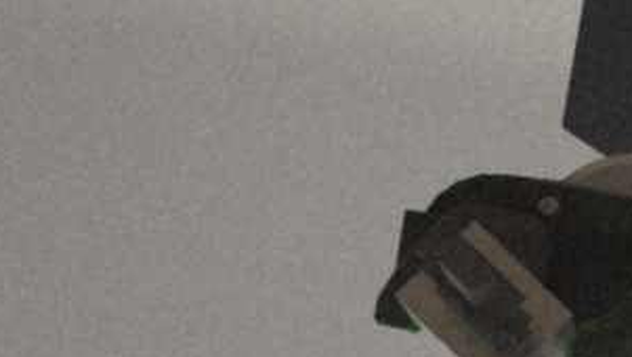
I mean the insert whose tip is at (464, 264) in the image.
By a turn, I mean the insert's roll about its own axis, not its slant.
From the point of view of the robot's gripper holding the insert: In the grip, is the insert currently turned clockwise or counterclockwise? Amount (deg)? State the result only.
counterclockwise, 31.3°
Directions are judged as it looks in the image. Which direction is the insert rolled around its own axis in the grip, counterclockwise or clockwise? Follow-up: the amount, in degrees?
clockwise, 31.3°
